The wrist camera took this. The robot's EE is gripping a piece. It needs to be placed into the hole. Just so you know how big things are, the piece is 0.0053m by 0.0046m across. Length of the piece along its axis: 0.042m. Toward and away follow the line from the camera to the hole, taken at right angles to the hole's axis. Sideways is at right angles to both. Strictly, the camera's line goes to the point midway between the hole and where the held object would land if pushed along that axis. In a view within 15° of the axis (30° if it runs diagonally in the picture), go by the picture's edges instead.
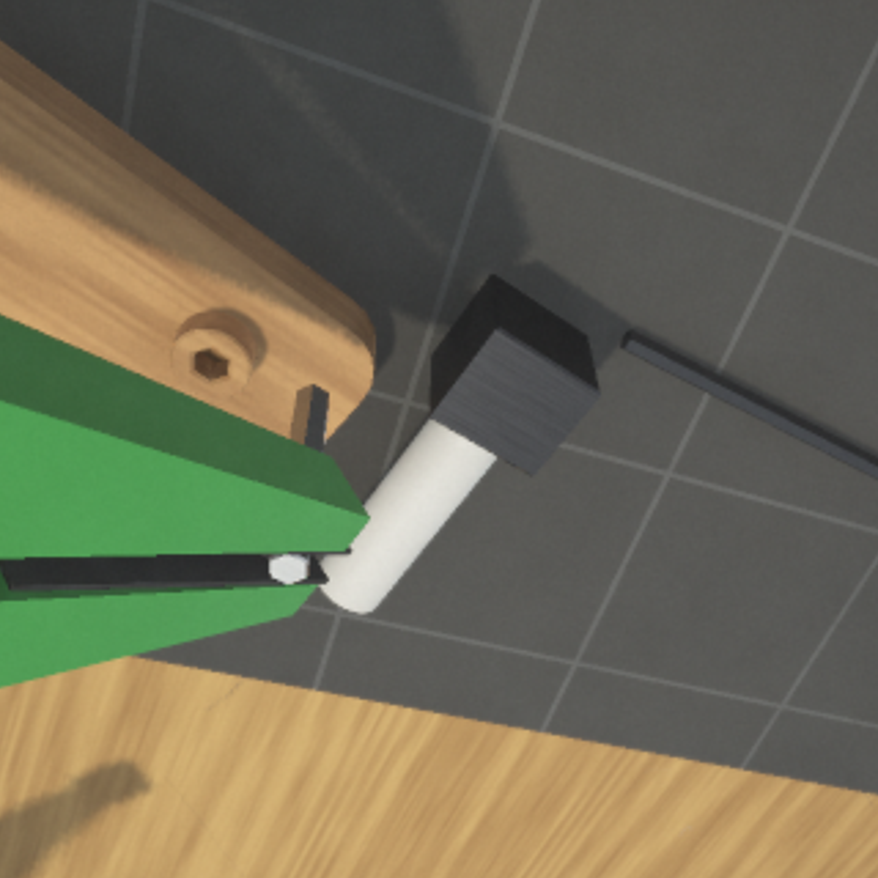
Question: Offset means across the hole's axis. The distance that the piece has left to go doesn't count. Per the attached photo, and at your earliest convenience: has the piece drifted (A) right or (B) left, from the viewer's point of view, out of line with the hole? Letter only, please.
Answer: A
